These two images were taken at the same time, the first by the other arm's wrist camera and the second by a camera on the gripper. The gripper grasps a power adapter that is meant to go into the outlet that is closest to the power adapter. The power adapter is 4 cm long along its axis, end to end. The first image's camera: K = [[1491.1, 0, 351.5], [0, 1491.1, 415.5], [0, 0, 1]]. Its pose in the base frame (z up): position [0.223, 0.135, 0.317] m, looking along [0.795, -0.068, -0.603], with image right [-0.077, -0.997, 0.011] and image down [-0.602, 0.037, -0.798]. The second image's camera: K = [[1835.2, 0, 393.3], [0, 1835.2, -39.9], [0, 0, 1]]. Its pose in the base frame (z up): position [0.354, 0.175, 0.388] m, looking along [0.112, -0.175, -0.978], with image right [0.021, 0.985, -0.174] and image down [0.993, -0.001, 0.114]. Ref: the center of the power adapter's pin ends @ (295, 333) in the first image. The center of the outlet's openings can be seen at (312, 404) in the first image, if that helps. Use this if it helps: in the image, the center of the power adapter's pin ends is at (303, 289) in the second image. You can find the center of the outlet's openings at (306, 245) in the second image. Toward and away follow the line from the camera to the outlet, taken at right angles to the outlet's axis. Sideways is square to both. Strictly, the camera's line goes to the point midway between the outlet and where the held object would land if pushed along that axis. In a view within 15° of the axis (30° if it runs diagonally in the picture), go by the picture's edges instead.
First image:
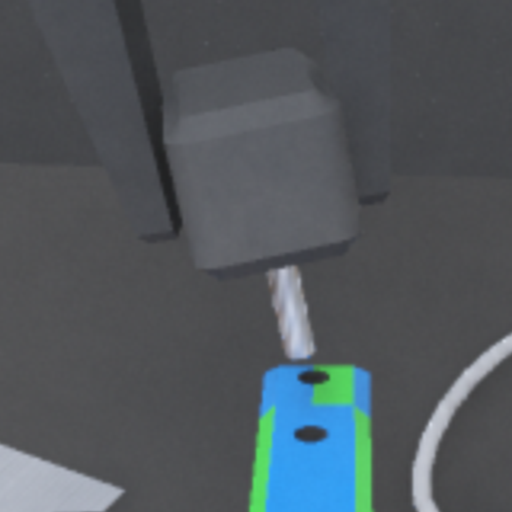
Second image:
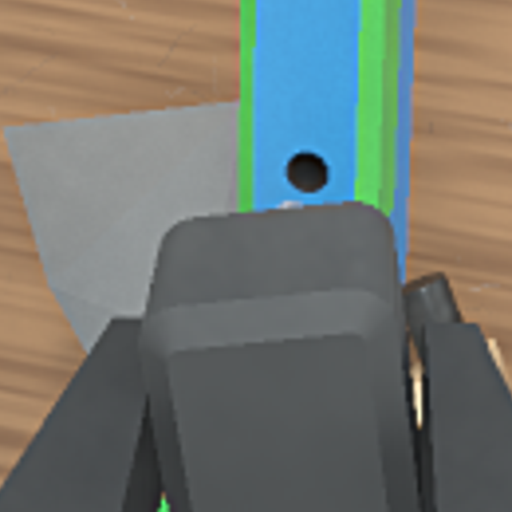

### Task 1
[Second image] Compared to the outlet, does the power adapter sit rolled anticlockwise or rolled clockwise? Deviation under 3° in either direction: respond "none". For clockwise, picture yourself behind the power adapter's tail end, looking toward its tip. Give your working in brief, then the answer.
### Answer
Across its tip, its midline runs from (285, 290) to (321, 287)
Matched to the outlet, that would run from (285, 288) to (321, 289)
So it's rolled about 8° anticlockwise
Final answer: Anticlockwise
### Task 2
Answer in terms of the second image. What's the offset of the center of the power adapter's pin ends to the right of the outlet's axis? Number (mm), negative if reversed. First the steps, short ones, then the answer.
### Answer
Tip at (303, 289), outlet at (306, 245)
Gap along the axis ≈ 12.6 mm
Pushed straight in, it lands at (326, 244)
Its miss has a component of 17.5 px to the right
Scale that way ≈ 8.22 px/mm
Offset = 17.5 / 8.22 = 2.1 mm
Final answer: 2.1
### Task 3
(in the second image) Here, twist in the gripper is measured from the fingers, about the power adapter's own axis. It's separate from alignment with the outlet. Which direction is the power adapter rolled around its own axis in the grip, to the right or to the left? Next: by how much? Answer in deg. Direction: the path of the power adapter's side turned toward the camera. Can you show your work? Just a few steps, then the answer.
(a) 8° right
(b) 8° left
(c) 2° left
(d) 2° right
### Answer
Across its tip, its midline runs from (285, 290) to (321, 287)
Square in the fingers, that would run from (285, 288) to (321, 289)
So it's rolled about 8° to the left
Final answer: b
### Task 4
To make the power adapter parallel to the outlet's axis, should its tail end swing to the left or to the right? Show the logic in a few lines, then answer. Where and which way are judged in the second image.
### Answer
Tip at (303, 289)
30 mm back along its center line: (292, 441)
If it were straight, that would be at (238, 417)
The difference has a component of 59.3 px to the right
At about 10.05 px/mm, that's 59.3 / 10.05 = 5.9 mm
Its tail end leans asin(5.9 / 30) = 11° that way, so its tip points to the left
Final answer: Left
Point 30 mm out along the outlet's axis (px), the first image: (309, 227)
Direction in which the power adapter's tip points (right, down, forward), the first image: [0.18, 0.90, 0.41]
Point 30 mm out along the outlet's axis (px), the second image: (245, 359)
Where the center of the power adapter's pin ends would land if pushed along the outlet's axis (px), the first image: (296, 405)
